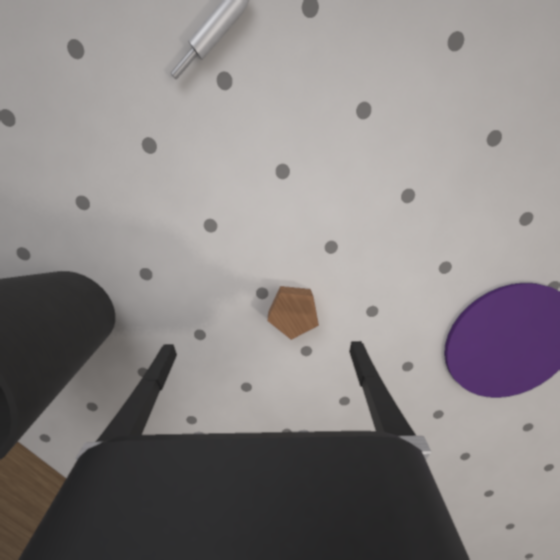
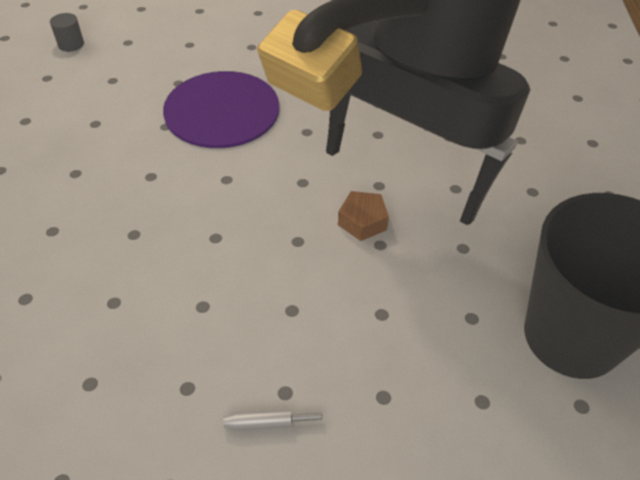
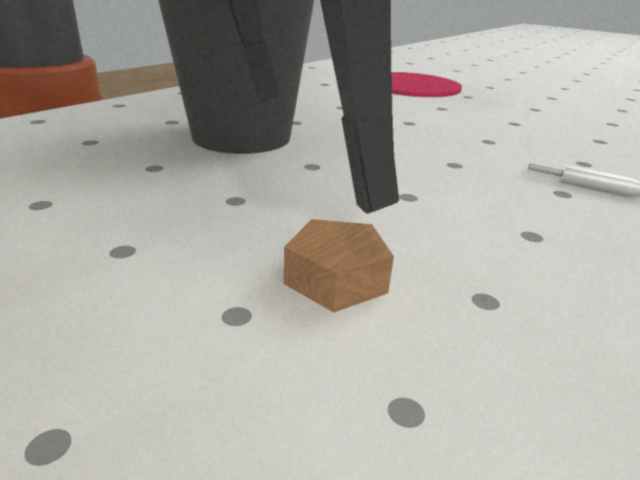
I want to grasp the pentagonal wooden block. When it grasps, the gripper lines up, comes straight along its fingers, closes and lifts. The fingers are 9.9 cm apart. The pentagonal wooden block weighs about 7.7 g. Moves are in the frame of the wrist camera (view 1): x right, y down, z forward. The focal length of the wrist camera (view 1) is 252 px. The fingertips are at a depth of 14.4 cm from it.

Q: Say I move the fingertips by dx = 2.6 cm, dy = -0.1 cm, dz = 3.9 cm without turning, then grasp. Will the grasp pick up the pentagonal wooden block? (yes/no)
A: no

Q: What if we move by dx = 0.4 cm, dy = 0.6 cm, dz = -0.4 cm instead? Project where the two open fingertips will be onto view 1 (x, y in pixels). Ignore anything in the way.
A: (180, 362) and (359, 359)
